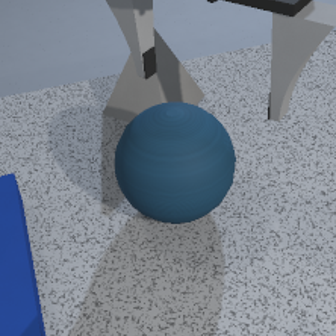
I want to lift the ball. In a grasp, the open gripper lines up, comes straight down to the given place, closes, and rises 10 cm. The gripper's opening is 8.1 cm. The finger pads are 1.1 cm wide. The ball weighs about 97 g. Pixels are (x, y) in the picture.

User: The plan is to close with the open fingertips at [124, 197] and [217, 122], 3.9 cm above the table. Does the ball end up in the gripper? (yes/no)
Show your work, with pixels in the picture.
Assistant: Way in: clear.
The fingers overlap it by 2.9 cm from their tips.
Width at the pads: 6.6 cm
Once gripped, the pads press on it about 10° from head-on.
Weight: about 97 g
Center of mass: [175, 162], 0.1 cm horizontally from the middle of where it's gripped
The pads can hold that.
Answer: yes
